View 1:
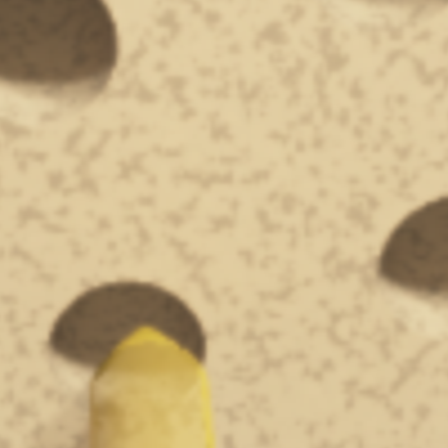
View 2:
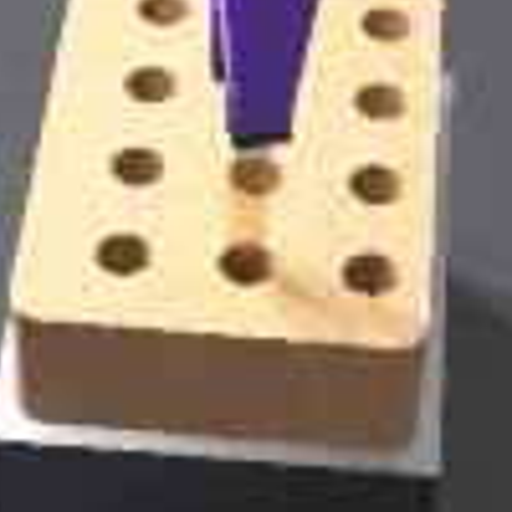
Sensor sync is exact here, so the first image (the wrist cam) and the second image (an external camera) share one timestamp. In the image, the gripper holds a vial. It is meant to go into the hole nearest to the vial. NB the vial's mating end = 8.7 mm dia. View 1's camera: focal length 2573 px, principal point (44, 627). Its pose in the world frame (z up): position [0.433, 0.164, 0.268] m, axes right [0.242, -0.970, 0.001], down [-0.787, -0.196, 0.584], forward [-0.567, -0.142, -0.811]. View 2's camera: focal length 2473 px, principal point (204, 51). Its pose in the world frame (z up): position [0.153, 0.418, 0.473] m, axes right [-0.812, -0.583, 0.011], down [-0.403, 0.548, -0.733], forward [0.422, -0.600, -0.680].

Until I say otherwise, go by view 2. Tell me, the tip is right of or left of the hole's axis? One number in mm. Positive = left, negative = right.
0

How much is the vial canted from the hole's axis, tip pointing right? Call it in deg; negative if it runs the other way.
0

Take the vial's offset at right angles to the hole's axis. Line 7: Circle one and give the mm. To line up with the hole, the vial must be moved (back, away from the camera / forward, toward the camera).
Forward, toward the camera, 2 mm

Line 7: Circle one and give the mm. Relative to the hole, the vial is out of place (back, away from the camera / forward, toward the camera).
Back, away from the camera, 2 mm

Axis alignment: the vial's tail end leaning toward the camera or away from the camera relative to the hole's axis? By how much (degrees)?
0°
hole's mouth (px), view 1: (126, 351)
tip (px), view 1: (145, 340)
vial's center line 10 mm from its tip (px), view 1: (150, 409)
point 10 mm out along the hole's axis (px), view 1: (130, 420)
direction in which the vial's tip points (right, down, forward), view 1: [0.00, -0.58, 0.81]
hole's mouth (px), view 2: (246, 263)
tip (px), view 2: (244, 257)
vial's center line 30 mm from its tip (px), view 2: (247, 153)
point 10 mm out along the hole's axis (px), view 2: (247, 230)
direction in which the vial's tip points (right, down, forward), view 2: [-0.01, 0.73, 0.68]
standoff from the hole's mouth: 0 mm
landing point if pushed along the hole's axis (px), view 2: (244, 257)
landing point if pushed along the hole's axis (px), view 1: (145, 339)

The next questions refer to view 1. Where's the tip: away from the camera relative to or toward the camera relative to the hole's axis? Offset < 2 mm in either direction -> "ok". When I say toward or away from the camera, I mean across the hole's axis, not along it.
ok
